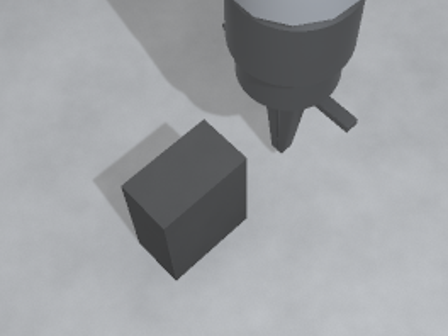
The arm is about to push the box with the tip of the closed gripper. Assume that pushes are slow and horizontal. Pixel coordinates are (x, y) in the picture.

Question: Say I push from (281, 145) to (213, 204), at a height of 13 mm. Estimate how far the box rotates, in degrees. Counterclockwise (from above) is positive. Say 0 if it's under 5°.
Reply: 0
